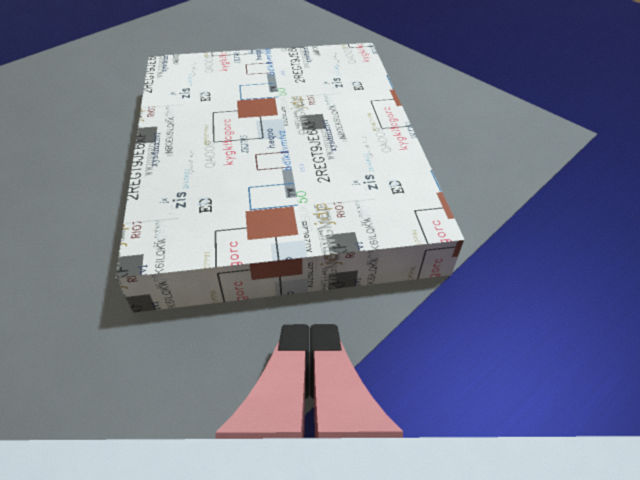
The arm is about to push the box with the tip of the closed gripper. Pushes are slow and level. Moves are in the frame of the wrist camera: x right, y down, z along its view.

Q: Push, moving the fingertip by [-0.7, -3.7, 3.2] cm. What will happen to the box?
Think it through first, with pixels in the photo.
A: The push goes from [309, 346] to [292, 234].
In the photo, it goes mostly up.
The center of mass is at [277, 149]. Projected to the push's height, it's at [278, 157].
The push's line passes through the center of mass.
Pushing up, through the center of mass, slides it with almost no turn.
Answer: It slides along with almost no turn.
